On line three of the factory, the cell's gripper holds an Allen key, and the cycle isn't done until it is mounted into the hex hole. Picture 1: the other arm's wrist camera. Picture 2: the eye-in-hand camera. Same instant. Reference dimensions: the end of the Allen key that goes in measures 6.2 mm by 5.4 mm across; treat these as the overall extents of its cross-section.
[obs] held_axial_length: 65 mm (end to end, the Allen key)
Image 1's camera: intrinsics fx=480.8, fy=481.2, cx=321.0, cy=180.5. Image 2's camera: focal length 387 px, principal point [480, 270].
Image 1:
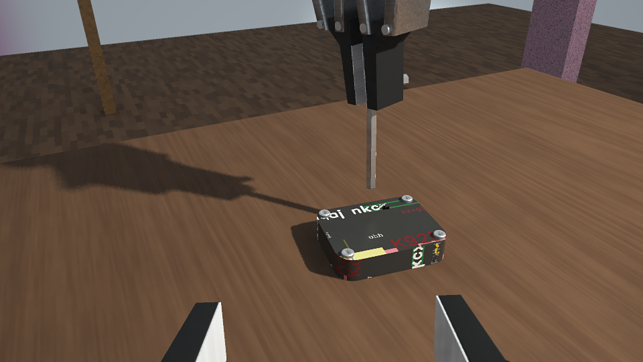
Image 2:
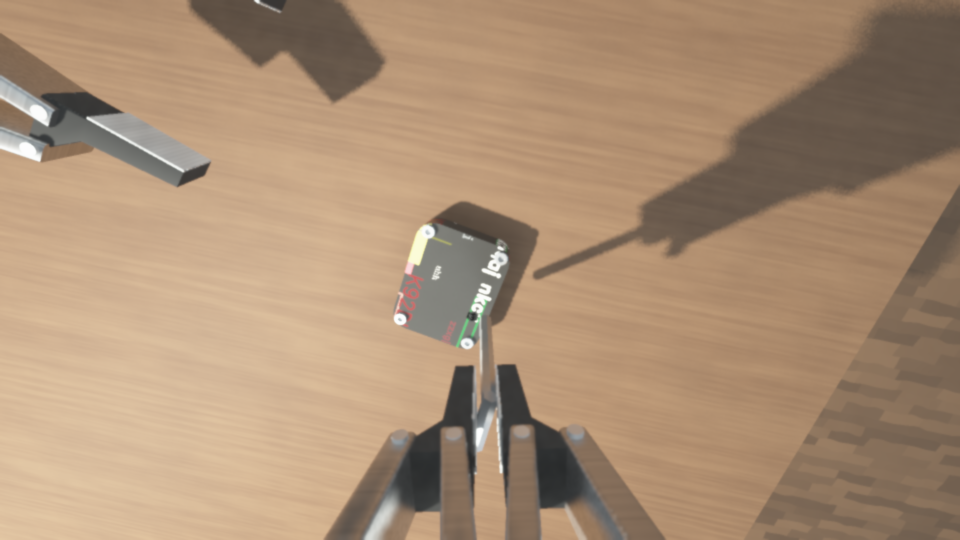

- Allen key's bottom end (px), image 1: [370, 187]
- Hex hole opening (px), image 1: [384, 206]
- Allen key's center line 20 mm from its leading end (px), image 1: [371, 155]
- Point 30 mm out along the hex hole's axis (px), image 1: [387, 162]
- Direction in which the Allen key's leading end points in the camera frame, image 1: [0.03, 0.92, 0.38]
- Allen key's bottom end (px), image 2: [485, 319]
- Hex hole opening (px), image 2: [472, 316]
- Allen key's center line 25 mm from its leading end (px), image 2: [486, 346]
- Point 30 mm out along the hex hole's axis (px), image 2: [465, 344]
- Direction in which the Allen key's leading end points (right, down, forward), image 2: [-0.01, -0.38, 0.92]
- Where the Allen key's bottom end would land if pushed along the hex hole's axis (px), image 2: [486, 309]
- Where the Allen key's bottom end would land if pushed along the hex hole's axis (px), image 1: [370, 203]

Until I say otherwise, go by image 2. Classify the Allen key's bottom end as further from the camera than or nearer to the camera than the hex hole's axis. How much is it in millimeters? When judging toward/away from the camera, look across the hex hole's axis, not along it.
5.9 mm nearer

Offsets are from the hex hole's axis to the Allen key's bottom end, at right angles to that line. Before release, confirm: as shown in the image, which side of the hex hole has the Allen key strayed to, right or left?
Right

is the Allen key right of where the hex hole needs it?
yes

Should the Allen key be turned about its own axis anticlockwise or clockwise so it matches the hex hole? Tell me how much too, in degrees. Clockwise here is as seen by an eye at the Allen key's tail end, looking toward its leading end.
6° clockwise

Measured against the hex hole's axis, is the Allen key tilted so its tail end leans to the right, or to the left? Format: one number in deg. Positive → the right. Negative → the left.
6

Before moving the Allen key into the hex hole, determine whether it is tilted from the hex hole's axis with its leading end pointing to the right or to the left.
Left

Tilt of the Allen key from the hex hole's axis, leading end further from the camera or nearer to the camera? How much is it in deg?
2° nearer

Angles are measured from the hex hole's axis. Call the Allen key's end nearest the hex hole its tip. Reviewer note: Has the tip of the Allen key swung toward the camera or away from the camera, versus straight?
The tip has swung 2° toward the camera.

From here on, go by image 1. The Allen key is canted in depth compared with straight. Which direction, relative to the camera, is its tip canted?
Toward the camera

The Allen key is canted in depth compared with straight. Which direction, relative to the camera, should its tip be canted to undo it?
Away from the camera
